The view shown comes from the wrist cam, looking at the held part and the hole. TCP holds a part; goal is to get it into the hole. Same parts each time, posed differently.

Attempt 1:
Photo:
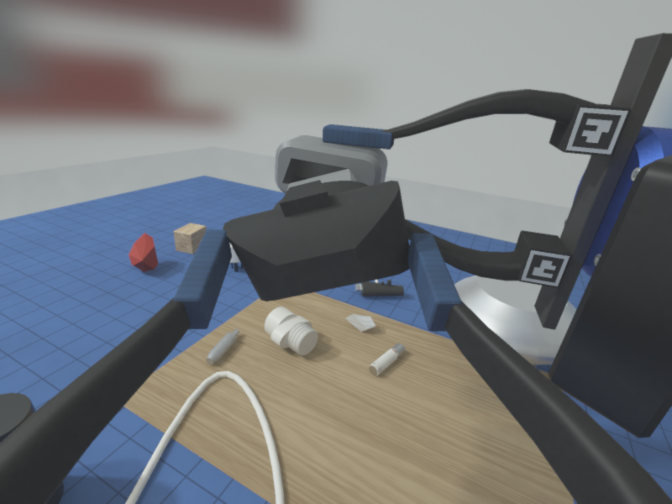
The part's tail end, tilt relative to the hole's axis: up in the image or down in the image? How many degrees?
11° down
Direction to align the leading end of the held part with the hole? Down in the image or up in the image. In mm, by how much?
2.3 mm up
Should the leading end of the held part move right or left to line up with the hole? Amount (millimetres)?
4.1 mm left
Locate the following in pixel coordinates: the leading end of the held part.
[322, 187]
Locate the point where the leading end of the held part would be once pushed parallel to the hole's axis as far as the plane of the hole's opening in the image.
[327, 182]

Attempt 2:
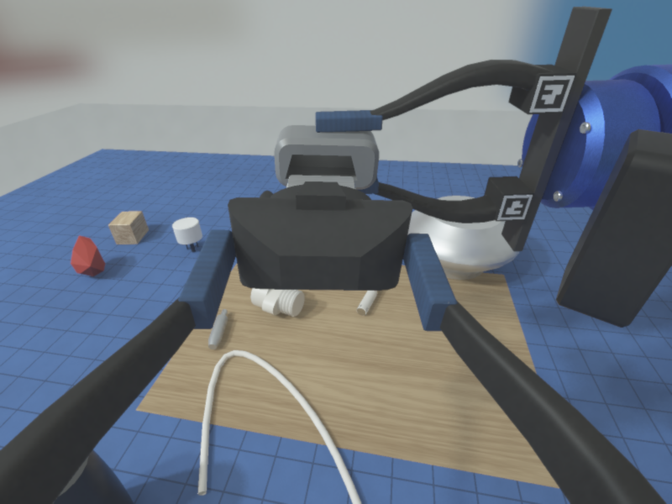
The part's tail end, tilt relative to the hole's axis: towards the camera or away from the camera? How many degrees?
0°
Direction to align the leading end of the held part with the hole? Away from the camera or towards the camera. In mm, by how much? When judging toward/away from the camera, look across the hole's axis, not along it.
0.0 mm
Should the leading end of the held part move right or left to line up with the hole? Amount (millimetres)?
0.0 mm
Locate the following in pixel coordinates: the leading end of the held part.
[321, 187]
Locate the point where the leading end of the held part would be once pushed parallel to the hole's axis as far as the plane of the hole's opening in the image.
[321, 167]

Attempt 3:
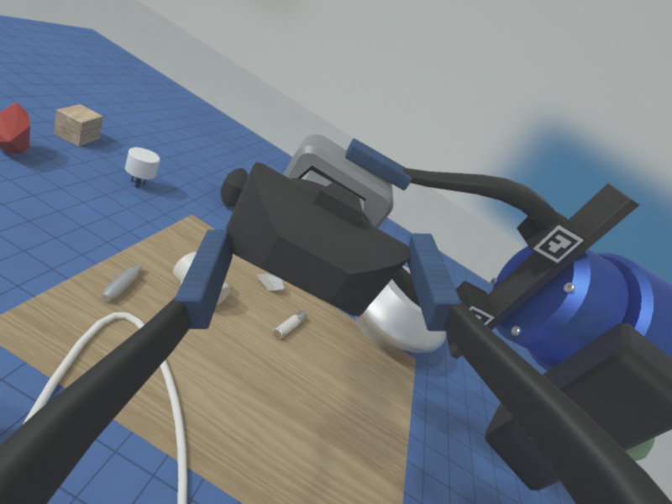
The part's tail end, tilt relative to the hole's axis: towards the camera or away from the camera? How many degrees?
1° towards
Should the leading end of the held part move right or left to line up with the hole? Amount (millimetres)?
0.2 mm left
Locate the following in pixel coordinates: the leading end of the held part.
[332, 195]
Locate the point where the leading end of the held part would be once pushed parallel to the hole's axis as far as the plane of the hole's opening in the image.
[332, 193]

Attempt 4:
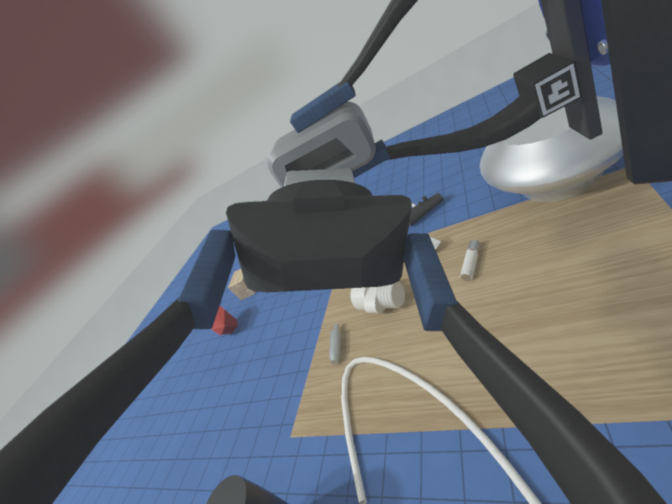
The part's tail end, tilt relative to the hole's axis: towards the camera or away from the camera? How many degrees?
3° away
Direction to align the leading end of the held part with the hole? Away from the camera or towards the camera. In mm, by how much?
0.5 mm towards
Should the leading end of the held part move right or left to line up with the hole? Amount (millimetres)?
2.1 mm left
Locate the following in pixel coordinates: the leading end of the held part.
[319, 180]
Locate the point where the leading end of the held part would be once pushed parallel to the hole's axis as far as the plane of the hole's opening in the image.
[321, 164]

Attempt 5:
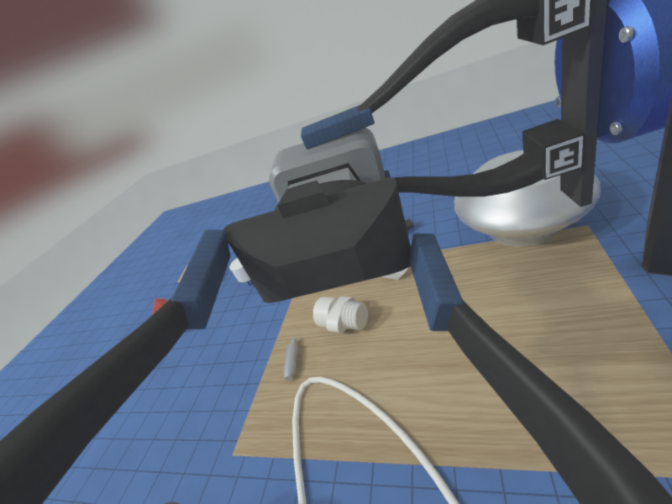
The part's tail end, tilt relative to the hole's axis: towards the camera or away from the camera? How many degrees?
0°
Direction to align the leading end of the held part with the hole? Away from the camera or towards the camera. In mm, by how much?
0.1 mm away
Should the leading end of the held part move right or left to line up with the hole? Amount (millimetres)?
0.0 mm
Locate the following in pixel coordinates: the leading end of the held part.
[322, 187]
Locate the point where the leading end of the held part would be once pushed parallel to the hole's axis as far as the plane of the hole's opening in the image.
[322, 184]

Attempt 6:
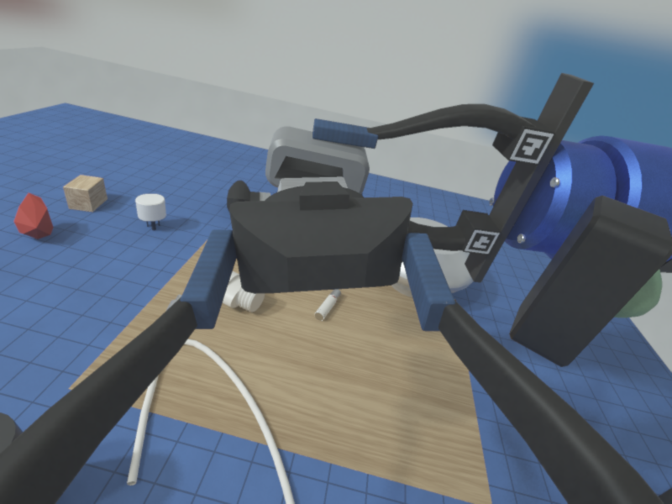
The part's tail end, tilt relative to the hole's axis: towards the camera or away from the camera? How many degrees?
1° towards
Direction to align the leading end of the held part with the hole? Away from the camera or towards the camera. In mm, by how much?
2.8 mm away
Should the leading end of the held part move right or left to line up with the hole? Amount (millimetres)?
0.6 mm left
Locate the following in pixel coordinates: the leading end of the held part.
[312, 188]
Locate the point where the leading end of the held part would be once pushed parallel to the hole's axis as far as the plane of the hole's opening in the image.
[313, 168]

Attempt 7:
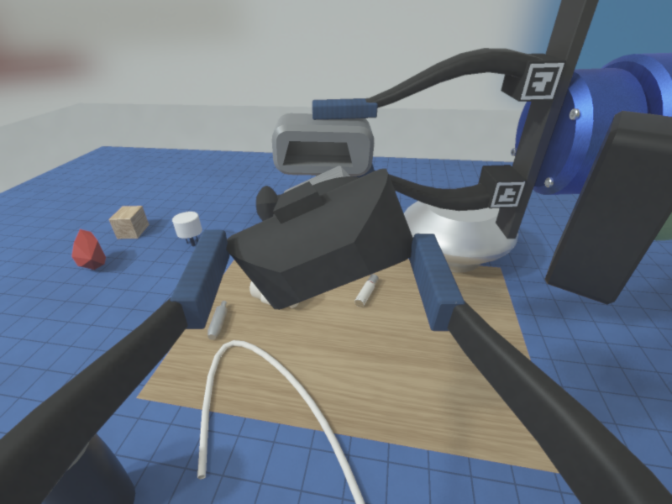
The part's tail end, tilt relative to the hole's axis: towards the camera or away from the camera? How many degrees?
1° towards
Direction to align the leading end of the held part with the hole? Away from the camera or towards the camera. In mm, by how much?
4.2 mm towards
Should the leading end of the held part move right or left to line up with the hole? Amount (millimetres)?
0.3 mm left
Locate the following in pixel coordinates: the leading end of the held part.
[317, 188]
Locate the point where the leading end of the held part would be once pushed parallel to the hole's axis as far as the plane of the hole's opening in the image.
[318, 162]

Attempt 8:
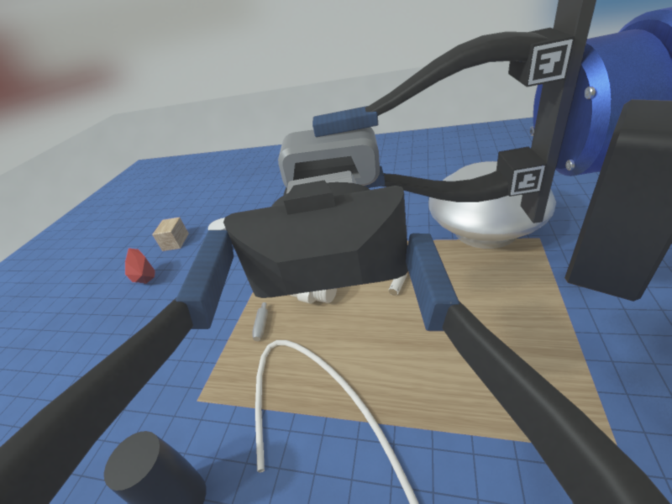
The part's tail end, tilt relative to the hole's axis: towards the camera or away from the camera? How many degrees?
4° towards
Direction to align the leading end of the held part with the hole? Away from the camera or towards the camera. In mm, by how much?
5.9 mm away
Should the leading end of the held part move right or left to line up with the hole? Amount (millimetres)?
1.0 mm right
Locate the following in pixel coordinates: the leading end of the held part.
[321, 187]
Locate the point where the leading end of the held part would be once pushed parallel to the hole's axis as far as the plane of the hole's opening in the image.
[322, 159]
